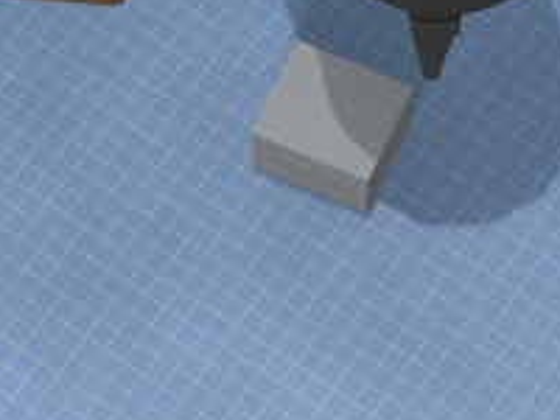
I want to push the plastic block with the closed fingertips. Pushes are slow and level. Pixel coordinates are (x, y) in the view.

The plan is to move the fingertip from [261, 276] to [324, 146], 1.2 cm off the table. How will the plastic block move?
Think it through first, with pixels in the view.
In the view, it goes mostly up.
The center of mass is at [332, 127]. Projected to the push's height, it's at [332, 132].
The push's line passes through the center of mass.
Pushing up, through the center of mass, slides it with almost no turn.
Answer: It slides along with almost no turn.
